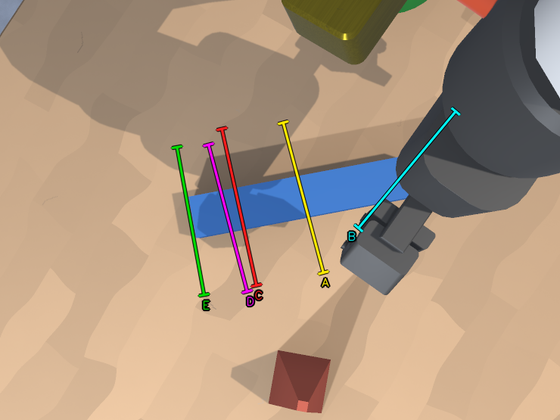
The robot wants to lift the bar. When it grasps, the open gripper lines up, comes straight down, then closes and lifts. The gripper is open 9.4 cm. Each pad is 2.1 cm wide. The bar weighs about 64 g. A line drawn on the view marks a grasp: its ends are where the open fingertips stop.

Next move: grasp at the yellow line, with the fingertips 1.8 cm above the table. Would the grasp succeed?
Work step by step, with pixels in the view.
Open fingertips: (283, 122) and (323, 272)
Way in: clear.
The fingers overlap it by 0.3 cm from their tips.
Width at the pads: 2.6 cm
Once gripped, the pads press on it head-on.
Weight: about 64 g
Center of mass: (302, 197), 0.1 cm horizontally from the middle of where it's gripped
The pads can hold that.
Answer: Yes
